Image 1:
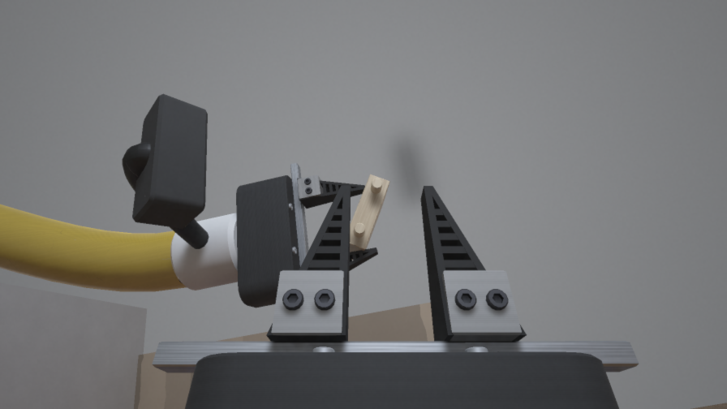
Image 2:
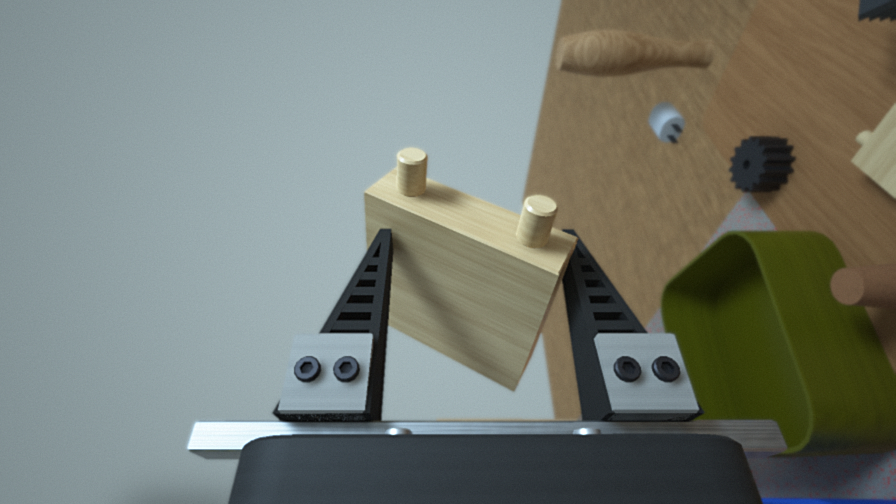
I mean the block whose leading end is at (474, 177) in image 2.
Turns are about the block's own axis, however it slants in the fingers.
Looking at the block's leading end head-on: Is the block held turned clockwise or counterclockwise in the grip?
clockwise
